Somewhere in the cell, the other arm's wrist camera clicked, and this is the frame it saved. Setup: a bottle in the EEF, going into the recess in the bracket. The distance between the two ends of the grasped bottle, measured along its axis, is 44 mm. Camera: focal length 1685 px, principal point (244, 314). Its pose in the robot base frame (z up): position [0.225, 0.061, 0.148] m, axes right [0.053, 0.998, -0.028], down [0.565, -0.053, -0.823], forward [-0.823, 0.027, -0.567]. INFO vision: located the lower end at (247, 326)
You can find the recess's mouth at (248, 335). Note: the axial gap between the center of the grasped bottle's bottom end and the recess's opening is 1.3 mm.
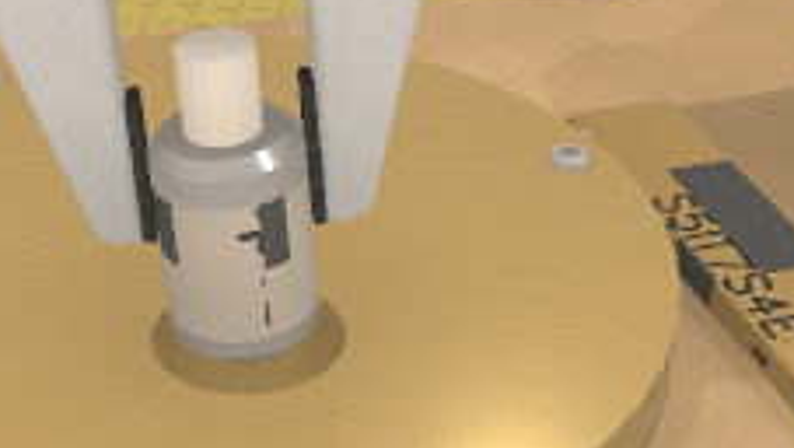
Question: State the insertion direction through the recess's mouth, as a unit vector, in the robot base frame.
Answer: [0.00, 0.00, -1.00]
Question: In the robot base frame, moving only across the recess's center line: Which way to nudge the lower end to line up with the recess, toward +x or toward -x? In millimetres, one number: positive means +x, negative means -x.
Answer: 0.5
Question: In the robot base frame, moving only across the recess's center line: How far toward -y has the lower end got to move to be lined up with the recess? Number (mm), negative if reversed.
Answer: -0.2
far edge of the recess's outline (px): (246, 281)
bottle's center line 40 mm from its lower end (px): (217, 76)
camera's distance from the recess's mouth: 24.3 cm
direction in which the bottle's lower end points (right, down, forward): [0.10, 0.82, 0.57]
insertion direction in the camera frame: [0.03, 0.82, 0.57]
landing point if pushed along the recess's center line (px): (247, 333)
